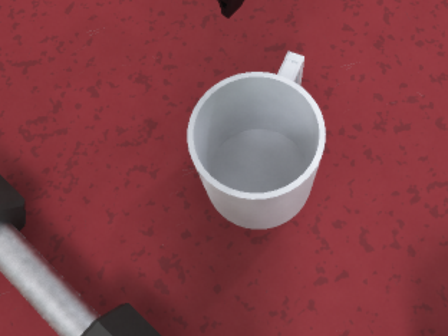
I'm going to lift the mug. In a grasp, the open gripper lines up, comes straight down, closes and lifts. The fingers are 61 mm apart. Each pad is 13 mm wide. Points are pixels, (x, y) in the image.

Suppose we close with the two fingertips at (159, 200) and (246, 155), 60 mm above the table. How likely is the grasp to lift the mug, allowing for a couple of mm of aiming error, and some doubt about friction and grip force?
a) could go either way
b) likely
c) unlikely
b
